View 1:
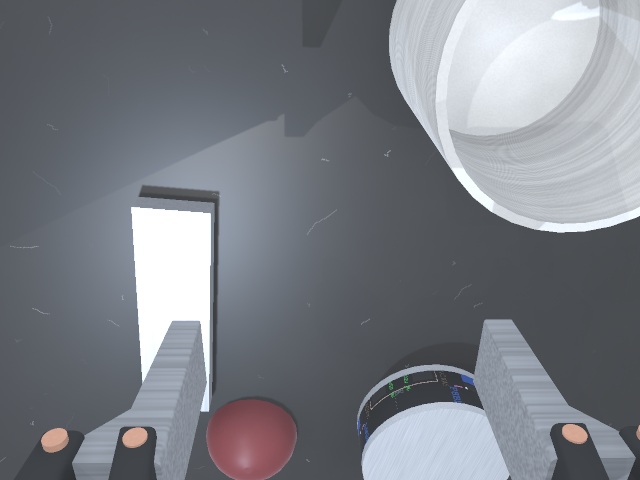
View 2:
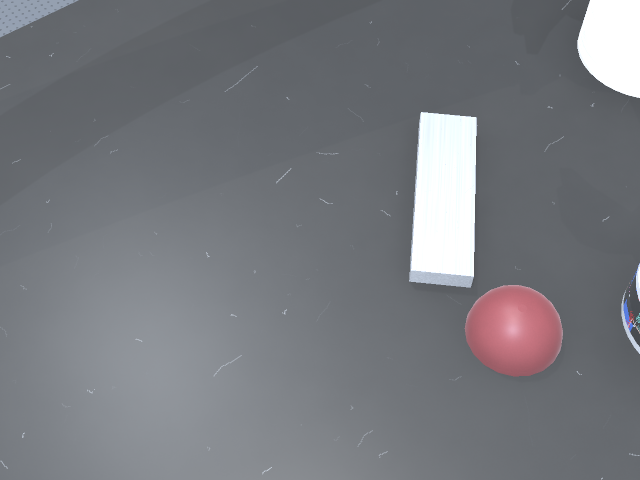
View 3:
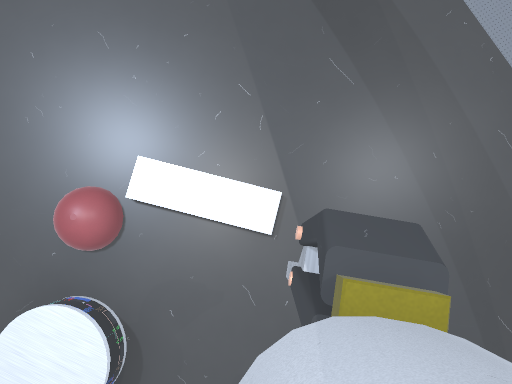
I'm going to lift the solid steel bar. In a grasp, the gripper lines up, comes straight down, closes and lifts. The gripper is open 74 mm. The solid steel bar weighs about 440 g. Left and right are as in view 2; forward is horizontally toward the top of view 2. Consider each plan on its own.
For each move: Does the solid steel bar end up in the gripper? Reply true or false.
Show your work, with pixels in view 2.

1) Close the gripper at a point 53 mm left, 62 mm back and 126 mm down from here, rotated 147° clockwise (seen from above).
Open fingertips: (436, 206) and (529, 158)
Their height above the table: 5 mm
Way in: a finger hits the solid steel bar at (447, 212).
Answer: false

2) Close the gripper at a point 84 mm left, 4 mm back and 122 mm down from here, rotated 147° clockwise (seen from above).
Open fingertips: (384, 131) and (475, 89)
Their height above the table: 9 mm
Way in: clear.
The fingers overlap it by 3 mm from their tips.
They meet a corner or a slope.
That's too steep for friction to hold.
Answer: false

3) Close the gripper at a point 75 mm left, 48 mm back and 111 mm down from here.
Open fingertips: (391, 147) and (509, 151)
Their height above the table: 21 mm
Way in: clear.
Between the pads: nothing. They close 9 mm short of it.
Answer: false

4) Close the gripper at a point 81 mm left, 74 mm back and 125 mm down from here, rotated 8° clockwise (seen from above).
Open fingertips: (383, 187) and (501, 203)
Their height above the table: 6 mm
Way in: clear.
The fingers overlap it by 6 mm from their tips.
Width at the pads: 37 mm
Once gripped, the pads press on it head-on.
Weight: about 440 g
Center of mass: (444, 195), 0 mm horizontally from the middle of where it's gripped
The pads can hold that.
Answer: true

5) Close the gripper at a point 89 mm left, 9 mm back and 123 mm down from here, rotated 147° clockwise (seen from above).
Open fingertips: (376, 138) and (467, 95)
Their height above the table: 8 mm
Way in: clear.
The fingers overlap it by 4 mm from their tips.
They meet a corner or a slope.
That's too steep for friction to hold.
Answer: false

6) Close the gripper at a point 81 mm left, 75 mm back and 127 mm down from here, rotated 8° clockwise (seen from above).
Open fingertips: (383, 190) and (500, 207)
Their height above the table: 4 mm
Way in: clear.
The fingers overlap it by 8 mm from their tips.
Width at the pads: 37 mm
Once gripped, the pads press on it head-on.
Weight: about 440 g
Center of mass: (444, 195), 1 mm horizontally from the middle of where it's gripped
The pads can hold that.
Answer: true

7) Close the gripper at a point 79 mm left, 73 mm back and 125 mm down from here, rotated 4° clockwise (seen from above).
Open fingertips: (385, 190) and (504, 200)
Their height above the table: 6 mm
Way in: clear.
The fingers overlap it by 6 mm from their tips.
Width at the pads: 36 mm
Once gripped, the pads press on it head-on.
Weight: about 440 g
Center of mass: (444, 195), 0 mm horizontally from the middle of where it's gripped
The pads can hold that.
Answer: true

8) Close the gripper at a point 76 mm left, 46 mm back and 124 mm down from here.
Open fingertips: (388, 159) and (504, 162)
Their height above the table: 7 mm
Way in: clear.
The fingers overlap it by 5 mm from their tips.
Width at the pads: 37 mm
Once gripped, the pads press on it about 5° from head-on.
Weight: about 440 g
Center of mass: (444, 195), 27 mm horizontally from the middle of where it's gripped
The pads can hold that.
Answer: true
